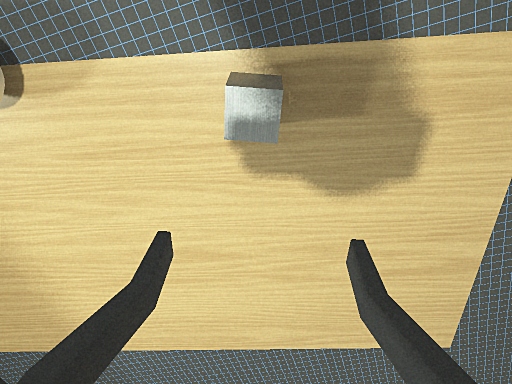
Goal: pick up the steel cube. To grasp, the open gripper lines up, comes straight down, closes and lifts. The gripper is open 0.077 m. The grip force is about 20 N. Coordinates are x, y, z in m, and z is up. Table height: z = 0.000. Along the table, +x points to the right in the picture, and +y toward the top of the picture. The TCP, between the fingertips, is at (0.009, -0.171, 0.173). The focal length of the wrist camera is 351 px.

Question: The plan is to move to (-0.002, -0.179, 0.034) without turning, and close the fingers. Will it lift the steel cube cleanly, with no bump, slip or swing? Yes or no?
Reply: Yes

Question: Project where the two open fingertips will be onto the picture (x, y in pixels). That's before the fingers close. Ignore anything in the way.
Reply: (201, 136) and (299, 139)

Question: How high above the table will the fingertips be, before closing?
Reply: 0.034 m
